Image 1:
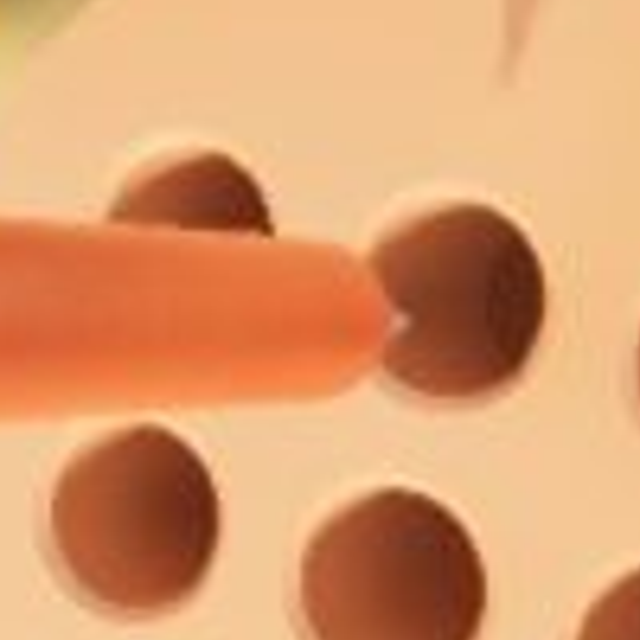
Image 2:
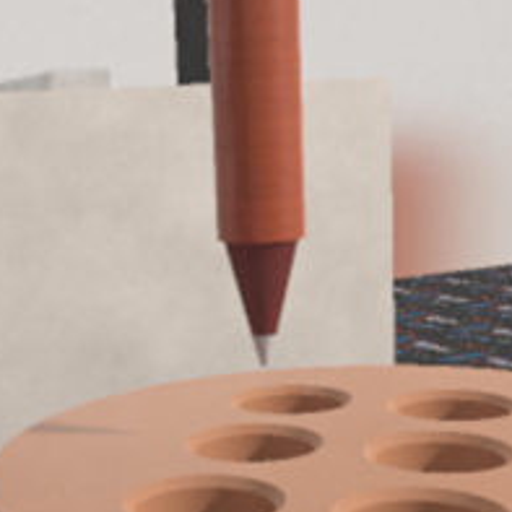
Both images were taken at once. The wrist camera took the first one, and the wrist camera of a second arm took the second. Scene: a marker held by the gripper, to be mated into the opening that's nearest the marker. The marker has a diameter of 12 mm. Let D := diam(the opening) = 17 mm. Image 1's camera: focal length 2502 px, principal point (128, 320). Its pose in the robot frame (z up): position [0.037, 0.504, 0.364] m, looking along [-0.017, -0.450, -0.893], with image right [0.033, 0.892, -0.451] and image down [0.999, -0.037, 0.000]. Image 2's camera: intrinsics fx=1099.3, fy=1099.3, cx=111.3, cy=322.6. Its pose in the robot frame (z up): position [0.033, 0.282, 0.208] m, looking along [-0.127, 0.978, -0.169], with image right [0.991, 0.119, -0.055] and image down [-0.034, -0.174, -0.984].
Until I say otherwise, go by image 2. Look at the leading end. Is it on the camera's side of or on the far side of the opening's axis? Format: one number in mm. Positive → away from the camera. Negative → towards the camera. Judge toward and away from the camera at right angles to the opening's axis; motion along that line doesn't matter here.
0
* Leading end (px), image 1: (398, 320)
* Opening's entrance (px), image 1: (444, 297)
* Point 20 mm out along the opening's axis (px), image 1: (356, 295)
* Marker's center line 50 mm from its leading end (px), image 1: (110, 320)
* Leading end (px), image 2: (265, 365)
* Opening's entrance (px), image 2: (253, 441)
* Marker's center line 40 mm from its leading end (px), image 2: (255, 70)
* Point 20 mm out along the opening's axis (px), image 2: (248, 301)
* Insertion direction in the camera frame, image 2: [0.06, 0.98, 0.17]
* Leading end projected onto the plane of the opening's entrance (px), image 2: (267, 441)
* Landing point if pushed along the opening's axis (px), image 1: (445, 320)
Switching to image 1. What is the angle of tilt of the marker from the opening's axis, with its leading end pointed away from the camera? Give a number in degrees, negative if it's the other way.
-0.2
